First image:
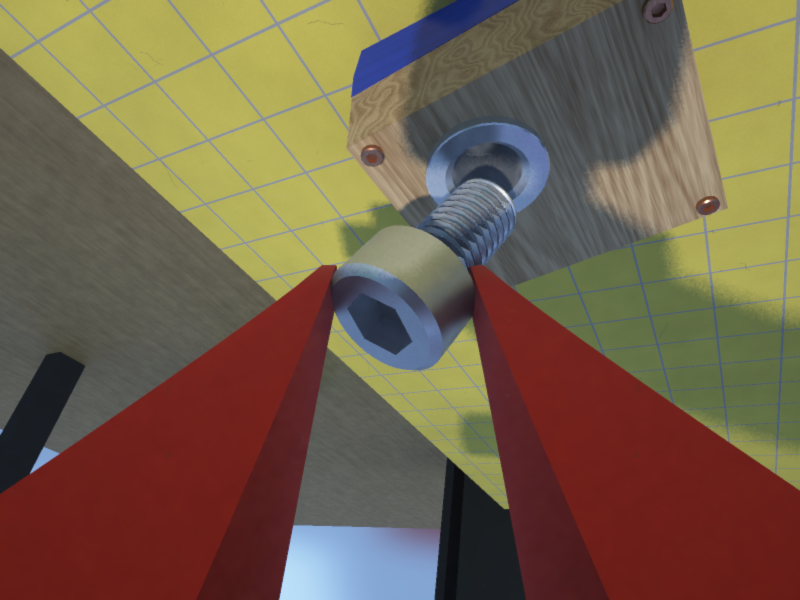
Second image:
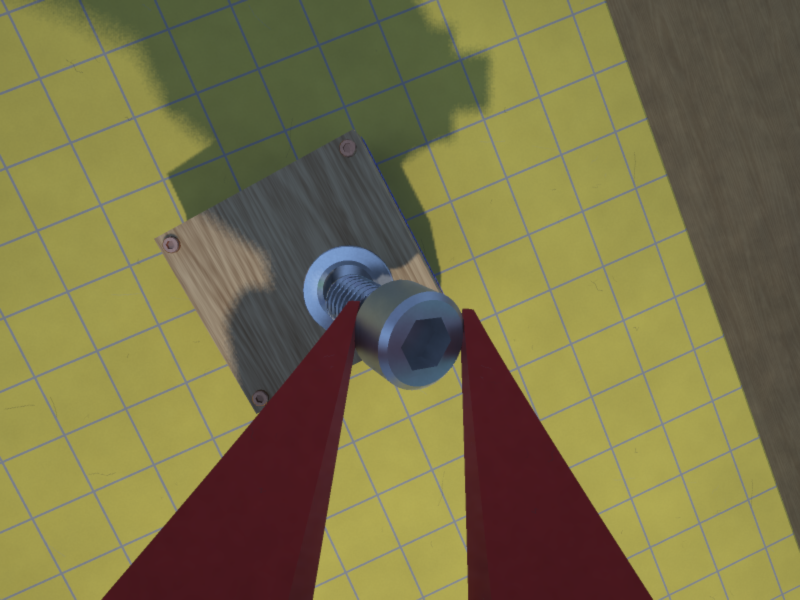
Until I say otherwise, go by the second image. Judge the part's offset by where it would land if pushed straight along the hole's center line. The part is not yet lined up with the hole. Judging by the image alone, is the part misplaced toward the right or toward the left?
Toward the right
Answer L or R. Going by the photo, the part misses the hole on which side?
R
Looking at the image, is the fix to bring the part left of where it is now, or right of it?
The fix is to bring it left.
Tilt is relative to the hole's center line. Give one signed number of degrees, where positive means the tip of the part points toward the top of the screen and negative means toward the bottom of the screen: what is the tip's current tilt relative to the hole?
6
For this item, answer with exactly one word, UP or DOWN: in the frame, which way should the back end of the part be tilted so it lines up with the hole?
UP
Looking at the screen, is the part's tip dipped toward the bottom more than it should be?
No
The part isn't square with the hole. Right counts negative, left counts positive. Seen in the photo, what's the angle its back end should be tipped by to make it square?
33°
